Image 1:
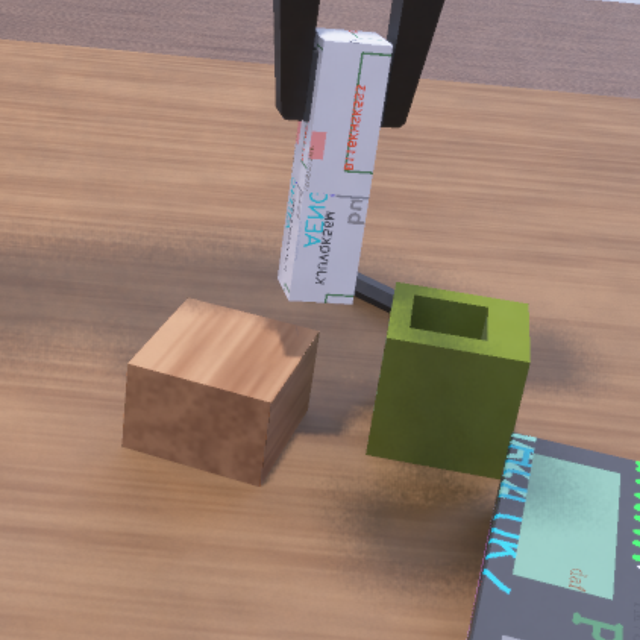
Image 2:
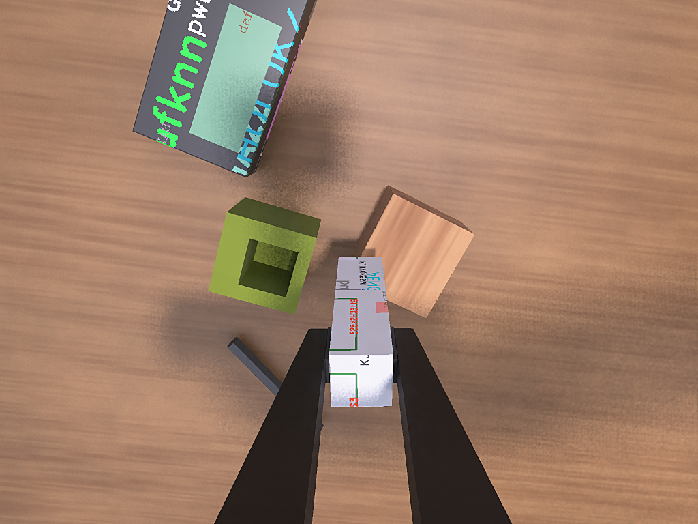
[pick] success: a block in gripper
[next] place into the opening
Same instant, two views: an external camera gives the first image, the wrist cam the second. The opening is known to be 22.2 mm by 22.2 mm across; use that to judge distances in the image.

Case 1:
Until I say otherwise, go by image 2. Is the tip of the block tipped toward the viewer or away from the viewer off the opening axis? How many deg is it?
Toward, 7°
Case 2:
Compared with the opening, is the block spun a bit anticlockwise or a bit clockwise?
anticlockwise
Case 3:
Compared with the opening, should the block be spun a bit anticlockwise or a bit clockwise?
clockwise
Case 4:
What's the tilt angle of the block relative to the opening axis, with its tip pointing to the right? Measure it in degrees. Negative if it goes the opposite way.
0
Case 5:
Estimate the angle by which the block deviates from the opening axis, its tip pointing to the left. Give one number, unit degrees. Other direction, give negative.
0
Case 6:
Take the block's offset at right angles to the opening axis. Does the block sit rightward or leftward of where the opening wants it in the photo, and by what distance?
Rightward, 40.4 mm
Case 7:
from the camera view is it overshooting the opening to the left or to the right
to the right
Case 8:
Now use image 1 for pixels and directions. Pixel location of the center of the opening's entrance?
(449, 317)
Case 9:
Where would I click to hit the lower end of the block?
(314, 291)
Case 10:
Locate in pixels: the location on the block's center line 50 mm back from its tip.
(338, 121)
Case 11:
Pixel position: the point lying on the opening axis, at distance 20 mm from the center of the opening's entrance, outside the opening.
(462, 255)
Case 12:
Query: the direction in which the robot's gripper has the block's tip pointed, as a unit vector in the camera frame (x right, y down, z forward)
[-0.10, 0.92, 0.38]
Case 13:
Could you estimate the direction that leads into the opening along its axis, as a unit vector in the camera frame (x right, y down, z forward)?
[-0.08, 0.87, 0.49]
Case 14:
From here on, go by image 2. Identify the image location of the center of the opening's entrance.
(268, 268)
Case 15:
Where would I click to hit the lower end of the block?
(360, 275)
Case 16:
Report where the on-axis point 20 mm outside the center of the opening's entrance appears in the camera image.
(260, 283)
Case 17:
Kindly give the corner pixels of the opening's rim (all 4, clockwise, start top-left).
(249, 238), (298, 252), (285, 297), (238, 284)
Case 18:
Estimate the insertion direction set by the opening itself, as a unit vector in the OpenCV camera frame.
[-0.01, -0.28, 0.96]
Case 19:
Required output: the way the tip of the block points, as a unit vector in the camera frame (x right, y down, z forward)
[0.01, -0.39, 0.92]
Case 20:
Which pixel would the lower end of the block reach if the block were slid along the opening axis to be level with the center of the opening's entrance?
(360, 271)
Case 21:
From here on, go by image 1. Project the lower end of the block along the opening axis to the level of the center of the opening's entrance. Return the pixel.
(311, 309)
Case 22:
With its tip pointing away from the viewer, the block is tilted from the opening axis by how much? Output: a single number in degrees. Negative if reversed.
-7
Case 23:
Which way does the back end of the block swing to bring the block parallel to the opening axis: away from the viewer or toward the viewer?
Toward
